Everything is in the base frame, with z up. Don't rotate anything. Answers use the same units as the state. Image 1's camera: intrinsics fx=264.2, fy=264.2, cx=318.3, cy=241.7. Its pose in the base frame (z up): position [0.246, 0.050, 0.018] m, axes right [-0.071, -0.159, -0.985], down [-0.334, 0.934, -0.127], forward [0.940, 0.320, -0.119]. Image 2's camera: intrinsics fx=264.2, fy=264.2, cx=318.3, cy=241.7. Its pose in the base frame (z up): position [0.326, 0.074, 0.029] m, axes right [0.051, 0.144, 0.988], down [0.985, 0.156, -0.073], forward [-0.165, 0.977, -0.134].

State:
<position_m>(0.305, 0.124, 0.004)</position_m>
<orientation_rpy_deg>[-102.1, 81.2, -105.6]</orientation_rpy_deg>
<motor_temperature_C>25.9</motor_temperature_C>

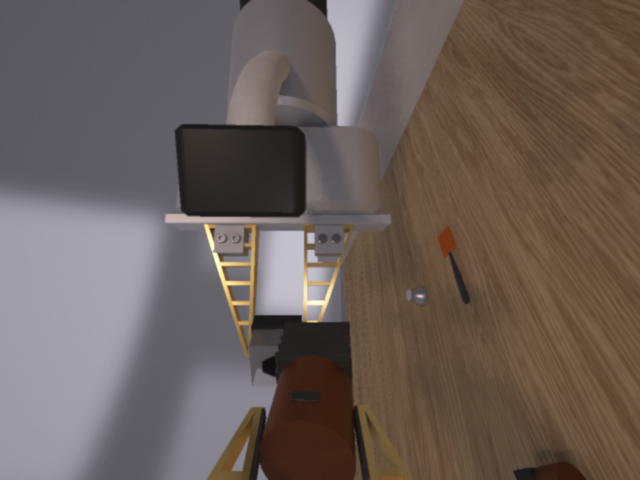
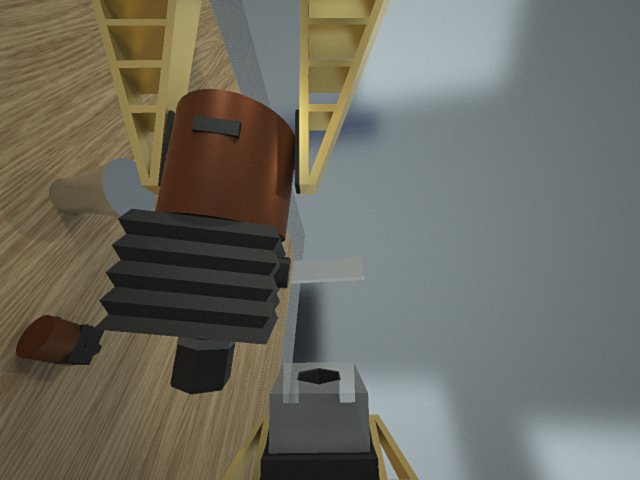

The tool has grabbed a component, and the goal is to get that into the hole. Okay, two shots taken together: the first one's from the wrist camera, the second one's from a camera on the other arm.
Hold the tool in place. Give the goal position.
(0.305, 0.124, 0.004)
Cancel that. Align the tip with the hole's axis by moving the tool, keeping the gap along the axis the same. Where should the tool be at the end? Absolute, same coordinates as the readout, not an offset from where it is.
(0.306, 0.152, 0.023)
